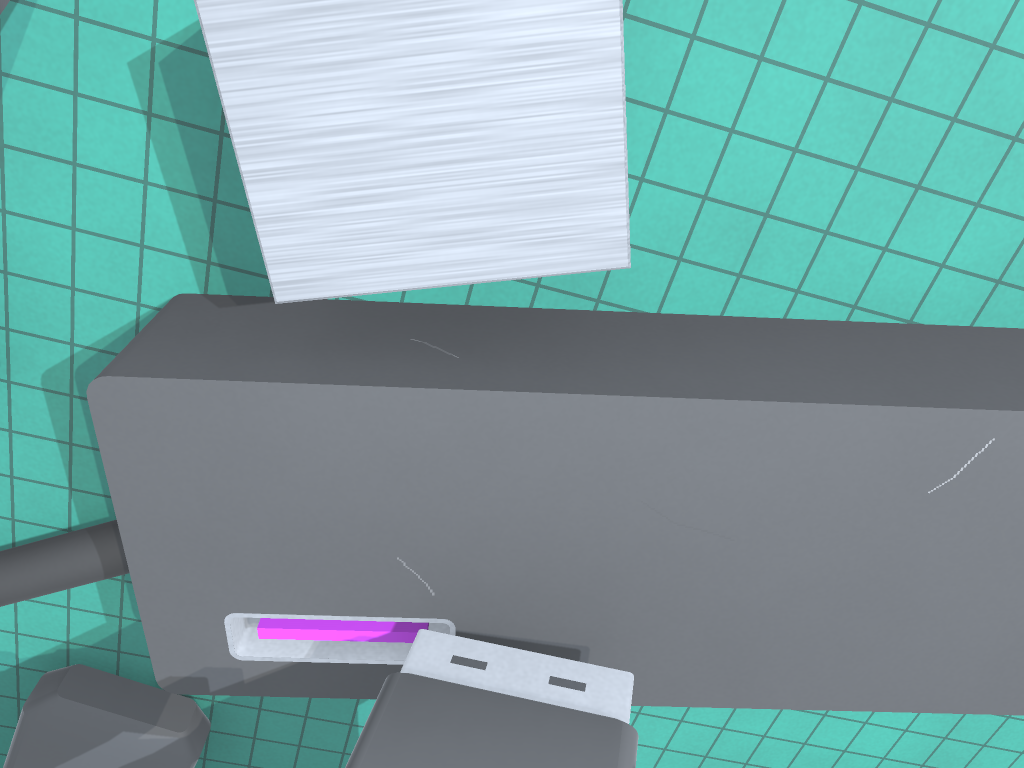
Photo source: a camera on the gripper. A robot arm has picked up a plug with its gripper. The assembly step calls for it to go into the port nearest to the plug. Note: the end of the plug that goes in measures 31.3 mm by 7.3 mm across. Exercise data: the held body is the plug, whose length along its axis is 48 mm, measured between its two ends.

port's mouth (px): (341, 639)
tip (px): (522, 667)
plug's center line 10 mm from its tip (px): (507, 724)
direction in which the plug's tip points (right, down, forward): [0.22, -0.45, 0.87]
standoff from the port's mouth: 4.6 mm
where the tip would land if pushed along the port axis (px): (522, 642)
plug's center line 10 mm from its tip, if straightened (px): (524, 727)
